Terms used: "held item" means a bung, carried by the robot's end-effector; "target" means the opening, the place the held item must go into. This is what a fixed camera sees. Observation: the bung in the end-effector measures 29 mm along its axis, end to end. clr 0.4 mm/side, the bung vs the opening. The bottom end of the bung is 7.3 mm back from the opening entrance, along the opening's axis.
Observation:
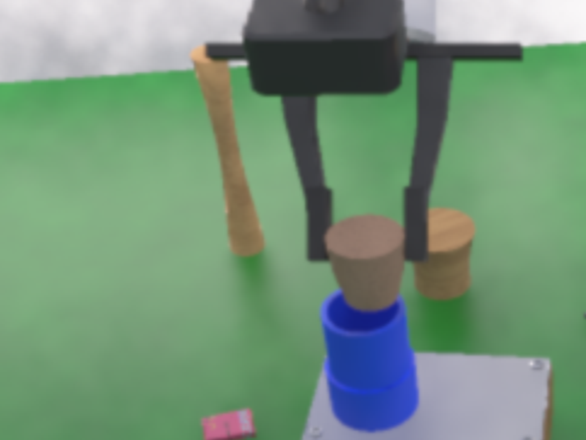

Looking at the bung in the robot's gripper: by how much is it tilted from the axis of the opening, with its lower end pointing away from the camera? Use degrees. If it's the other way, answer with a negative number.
-2.2
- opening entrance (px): (362, 309)
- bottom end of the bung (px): (371, 294)
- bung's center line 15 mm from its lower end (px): (368, 265)
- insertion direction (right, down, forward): [0.00, 0.71, 0.70]
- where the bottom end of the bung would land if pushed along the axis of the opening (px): (373, 307)
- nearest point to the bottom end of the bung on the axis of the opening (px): (361, 295)
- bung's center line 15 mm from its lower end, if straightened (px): (368, 266)
